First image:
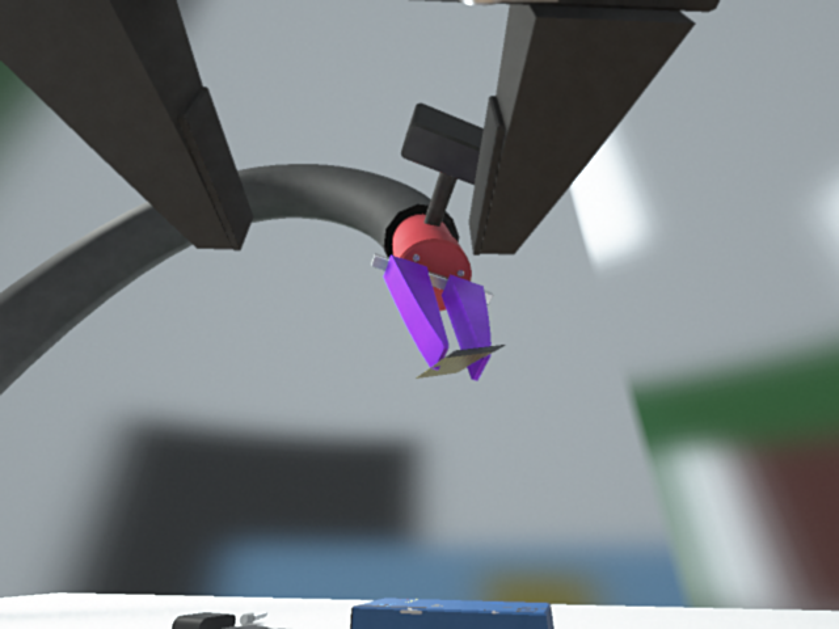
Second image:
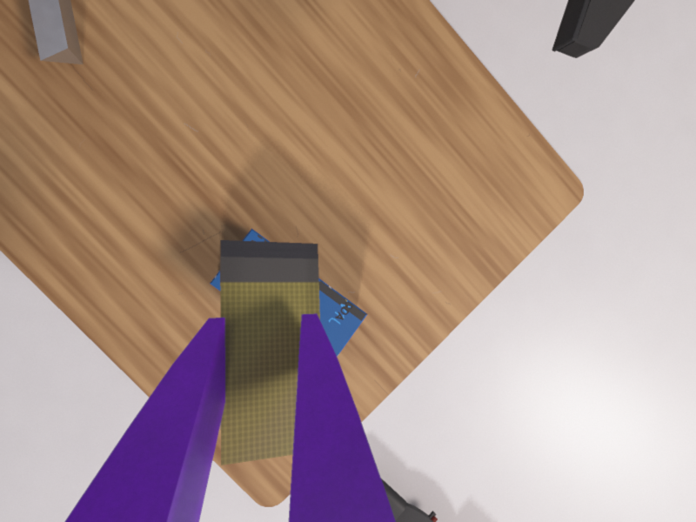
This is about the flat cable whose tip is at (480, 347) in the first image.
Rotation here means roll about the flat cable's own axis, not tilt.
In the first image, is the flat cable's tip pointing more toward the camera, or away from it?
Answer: Toward
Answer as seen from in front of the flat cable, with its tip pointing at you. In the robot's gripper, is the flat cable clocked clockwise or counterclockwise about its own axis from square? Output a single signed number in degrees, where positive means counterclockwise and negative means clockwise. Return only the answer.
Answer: 22
